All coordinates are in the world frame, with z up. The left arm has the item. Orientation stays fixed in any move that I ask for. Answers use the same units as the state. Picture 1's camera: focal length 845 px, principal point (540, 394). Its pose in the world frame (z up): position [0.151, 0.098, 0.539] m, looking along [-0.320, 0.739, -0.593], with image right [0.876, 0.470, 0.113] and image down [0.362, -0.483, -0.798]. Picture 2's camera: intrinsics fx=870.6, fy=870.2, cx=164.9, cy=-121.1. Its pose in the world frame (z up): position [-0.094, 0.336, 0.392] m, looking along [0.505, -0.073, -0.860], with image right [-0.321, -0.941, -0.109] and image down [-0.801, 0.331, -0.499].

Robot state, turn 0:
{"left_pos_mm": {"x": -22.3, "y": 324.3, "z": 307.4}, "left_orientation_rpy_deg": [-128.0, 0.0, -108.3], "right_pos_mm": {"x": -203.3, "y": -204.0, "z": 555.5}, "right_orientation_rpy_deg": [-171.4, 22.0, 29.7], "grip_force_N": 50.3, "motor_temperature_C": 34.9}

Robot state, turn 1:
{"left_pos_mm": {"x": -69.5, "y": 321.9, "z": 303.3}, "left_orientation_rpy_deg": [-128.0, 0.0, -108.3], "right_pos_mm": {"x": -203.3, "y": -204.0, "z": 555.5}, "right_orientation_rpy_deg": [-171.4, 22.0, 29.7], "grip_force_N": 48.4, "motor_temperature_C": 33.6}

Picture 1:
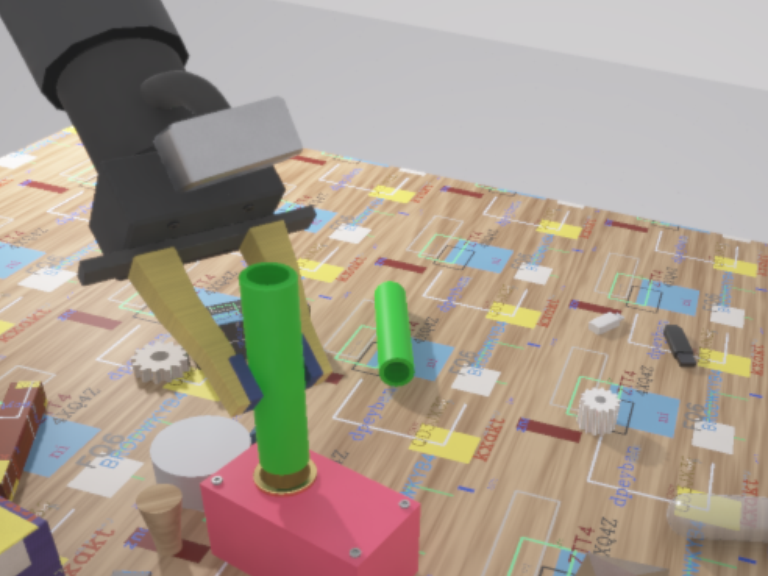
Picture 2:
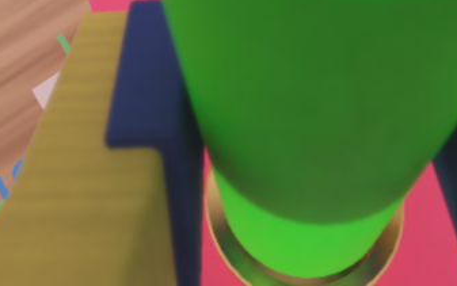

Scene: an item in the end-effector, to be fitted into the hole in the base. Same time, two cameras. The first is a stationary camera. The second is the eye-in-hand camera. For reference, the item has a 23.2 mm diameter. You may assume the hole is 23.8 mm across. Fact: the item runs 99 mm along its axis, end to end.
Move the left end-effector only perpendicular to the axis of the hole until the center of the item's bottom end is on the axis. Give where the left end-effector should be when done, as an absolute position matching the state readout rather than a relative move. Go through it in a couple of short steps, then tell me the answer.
Now at {"x": -69.5, "y": 321.9, "z": 303.3}
Move by {"x": -0.1, "y": -0.2, "z": 0.0}
x: -69.5 - 0.1 = -69.6
y: 321.9 - 0.2 = 321.7
z: 303.3 + 0.0 = 303.3
Answer: {"x": -69.6, "y": 321.7, "z": 303.3}
